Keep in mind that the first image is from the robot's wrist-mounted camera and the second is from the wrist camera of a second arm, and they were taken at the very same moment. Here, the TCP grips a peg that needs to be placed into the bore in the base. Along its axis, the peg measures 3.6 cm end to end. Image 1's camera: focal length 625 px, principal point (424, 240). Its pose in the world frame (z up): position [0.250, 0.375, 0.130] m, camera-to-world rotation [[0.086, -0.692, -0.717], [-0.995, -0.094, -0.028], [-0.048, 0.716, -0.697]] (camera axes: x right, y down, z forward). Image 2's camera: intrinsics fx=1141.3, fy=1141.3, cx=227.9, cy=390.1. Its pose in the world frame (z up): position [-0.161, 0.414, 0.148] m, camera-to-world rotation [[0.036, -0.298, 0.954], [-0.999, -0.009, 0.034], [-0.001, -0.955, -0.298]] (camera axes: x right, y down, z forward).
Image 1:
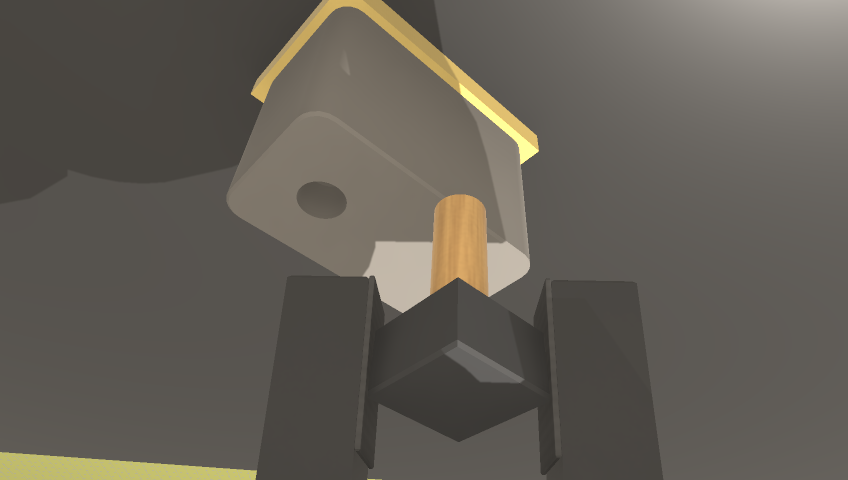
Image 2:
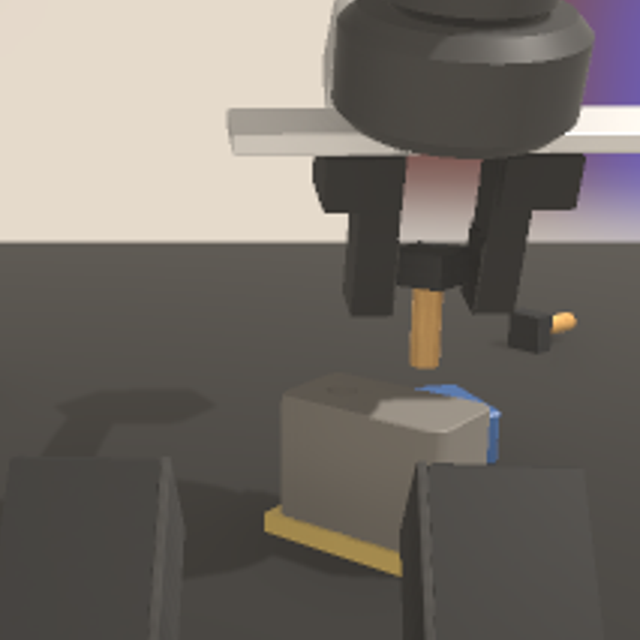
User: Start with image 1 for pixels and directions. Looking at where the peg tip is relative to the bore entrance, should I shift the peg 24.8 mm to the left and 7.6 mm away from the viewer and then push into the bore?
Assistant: Yes. It's already straight, so go ahead.

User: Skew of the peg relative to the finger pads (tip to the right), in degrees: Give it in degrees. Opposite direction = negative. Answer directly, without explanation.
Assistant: 0

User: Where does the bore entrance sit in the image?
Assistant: (321, 200)

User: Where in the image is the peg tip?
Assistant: (460, 213)

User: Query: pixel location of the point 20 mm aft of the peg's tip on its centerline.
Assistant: (459, 304)

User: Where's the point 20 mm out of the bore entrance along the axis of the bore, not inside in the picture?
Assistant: (301, 282)

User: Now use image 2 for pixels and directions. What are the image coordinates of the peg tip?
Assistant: (424, 364)

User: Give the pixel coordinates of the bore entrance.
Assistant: (342, 390)

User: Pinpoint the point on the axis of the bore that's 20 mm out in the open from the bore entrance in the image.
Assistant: (344, 326)

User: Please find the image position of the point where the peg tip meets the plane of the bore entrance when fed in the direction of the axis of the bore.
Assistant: (423, 385)

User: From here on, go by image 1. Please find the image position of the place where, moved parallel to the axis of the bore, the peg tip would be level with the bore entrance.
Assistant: (460, 188)
